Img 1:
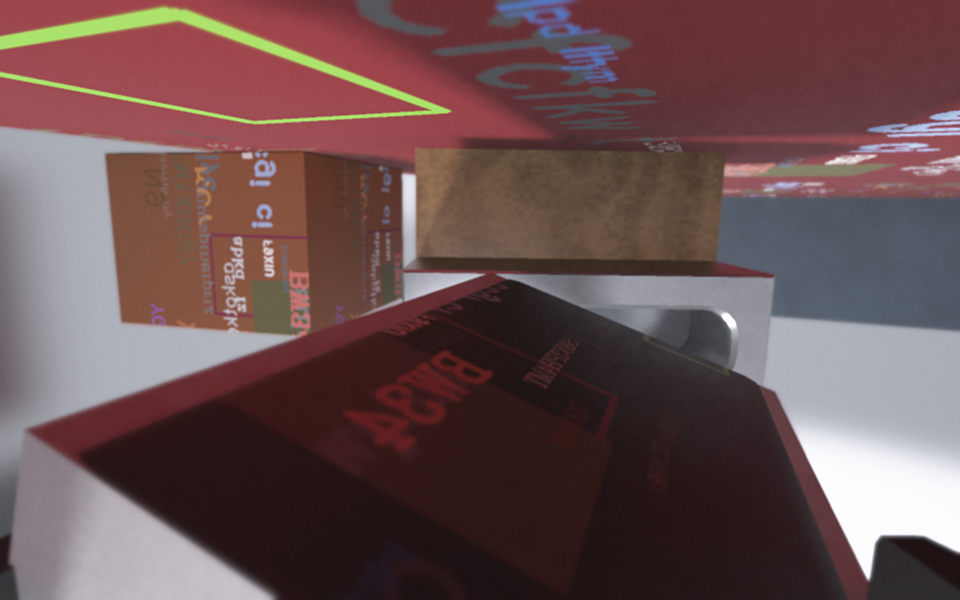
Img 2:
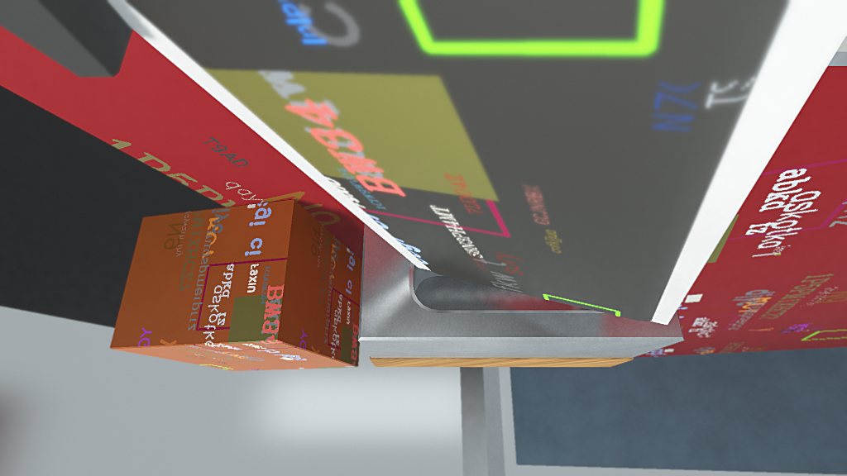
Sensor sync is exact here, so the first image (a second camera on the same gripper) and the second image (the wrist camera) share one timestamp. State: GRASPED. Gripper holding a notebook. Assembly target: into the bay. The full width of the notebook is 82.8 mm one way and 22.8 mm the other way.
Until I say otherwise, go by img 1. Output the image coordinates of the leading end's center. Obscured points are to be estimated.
[610, 361]

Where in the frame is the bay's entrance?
[598, 346]

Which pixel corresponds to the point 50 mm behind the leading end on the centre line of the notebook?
[579, 427]

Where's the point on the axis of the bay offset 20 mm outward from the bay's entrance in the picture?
[614, 364]

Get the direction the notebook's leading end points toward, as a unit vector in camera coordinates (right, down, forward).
[0.34, -0.16, 0.93]

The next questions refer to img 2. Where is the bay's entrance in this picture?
[527, 277]

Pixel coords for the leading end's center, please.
[537, 263]

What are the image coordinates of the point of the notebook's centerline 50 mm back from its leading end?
[510, 199]

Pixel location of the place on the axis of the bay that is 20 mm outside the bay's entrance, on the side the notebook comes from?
[540, 258]

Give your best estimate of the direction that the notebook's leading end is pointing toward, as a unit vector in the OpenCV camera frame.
[0.35, 0.35, 0.87]

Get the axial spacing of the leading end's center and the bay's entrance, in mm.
15.9 mm

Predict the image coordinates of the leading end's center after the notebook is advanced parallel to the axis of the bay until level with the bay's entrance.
[527, 278]

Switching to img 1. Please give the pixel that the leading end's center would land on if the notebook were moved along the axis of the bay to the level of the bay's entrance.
[598, 347]

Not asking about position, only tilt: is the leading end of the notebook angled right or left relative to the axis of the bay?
right

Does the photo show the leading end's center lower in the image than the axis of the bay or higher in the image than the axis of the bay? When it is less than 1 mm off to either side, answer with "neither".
neither

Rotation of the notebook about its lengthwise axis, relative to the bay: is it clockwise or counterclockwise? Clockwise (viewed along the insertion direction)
clockwise

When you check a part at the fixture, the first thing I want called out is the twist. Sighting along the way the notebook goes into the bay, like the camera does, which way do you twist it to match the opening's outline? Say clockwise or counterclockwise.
counterclockwise

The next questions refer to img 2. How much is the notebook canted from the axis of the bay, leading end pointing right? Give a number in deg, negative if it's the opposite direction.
20
